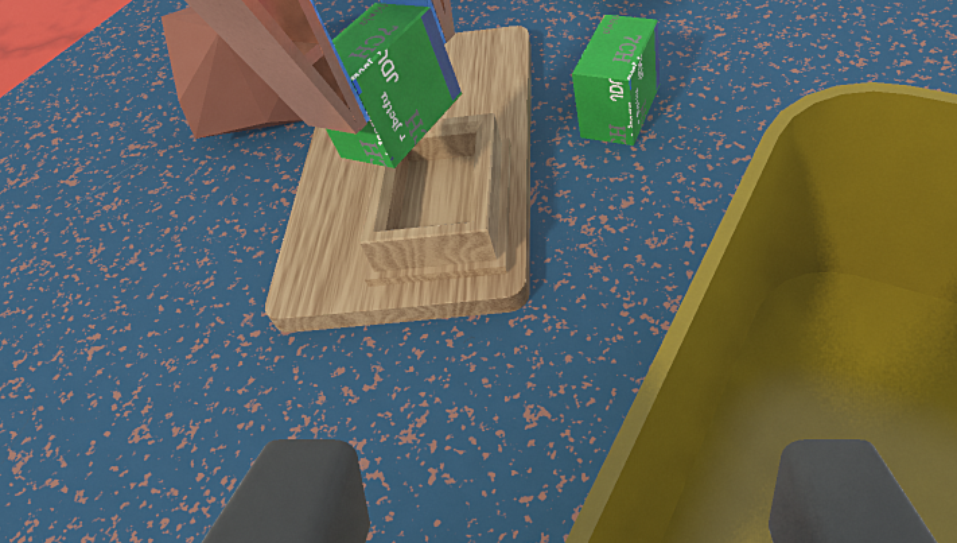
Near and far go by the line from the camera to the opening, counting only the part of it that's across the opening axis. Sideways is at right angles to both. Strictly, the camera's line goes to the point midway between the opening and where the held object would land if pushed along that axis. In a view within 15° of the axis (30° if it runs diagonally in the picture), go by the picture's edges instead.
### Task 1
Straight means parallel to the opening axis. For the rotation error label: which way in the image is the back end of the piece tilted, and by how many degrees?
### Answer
Left, 4°
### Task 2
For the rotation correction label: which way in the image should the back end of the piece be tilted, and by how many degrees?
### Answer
Right, 4°
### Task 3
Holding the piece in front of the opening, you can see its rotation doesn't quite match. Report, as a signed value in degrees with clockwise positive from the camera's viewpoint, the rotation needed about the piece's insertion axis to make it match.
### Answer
-29 degrees
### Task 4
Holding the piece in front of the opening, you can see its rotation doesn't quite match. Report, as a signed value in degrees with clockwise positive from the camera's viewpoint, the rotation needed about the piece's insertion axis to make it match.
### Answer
-29 degrees
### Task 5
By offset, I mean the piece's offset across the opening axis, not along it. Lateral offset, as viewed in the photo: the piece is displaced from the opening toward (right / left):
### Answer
Left
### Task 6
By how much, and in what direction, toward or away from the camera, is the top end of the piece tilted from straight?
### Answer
6° away from the camera
